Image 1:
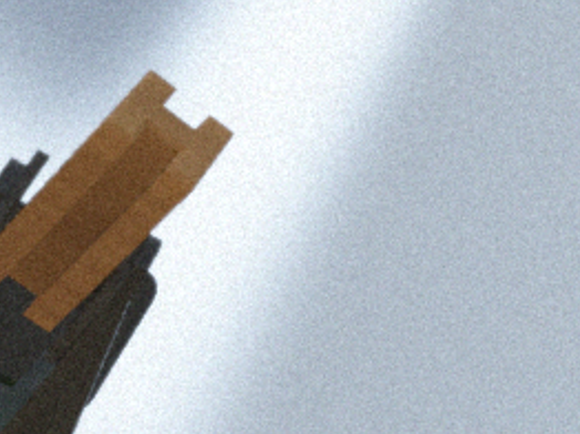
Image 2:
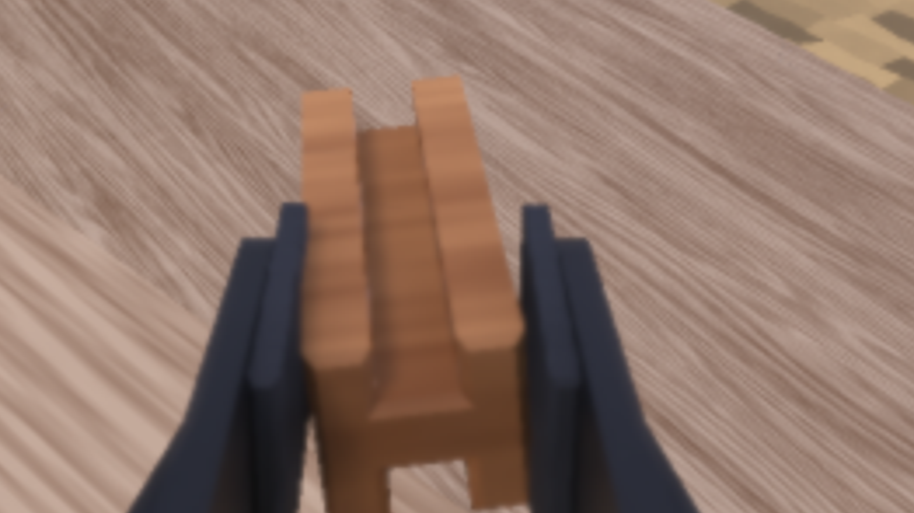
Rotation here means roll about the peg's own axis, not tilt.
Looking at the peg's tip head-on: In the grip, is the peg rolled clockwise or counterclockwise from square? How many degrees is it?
clockwise, 5 deg
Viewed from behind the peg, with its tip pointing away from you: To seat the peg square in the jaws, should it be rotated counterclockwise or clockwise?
clockwise
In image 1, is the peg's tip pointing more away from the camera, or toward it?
toward
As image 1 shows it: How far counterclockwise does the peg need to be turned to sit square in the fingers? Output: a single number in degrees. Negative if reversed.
+5
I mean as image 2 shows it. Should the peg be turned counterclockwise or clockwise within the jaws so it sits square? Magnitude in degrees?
clockwise, 5 deg
